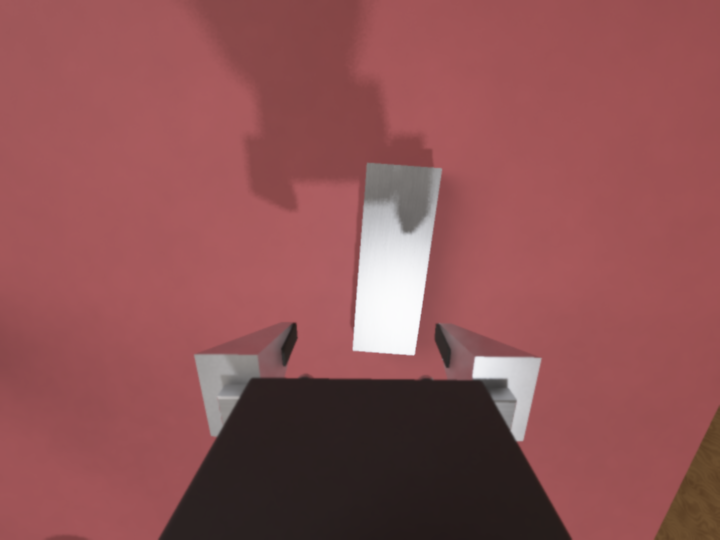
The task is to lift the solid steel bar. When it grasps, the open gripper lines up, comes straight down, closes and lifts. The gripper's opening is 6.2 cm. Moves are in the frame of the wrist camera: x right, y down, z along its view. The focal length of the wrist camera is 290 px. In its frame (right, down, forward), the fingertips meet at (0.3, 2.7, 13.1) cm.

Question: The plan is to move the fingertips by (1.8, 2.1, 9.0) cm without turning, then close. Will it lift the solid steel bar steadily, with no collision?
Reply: No.

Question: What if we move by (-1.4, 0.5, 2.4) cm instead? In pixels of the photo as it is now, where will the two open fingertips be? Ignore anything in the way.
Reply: (280, 330) and (396, 331)

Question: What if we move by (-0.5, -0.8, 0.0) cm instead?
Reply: (287, 313) and (424, 314)
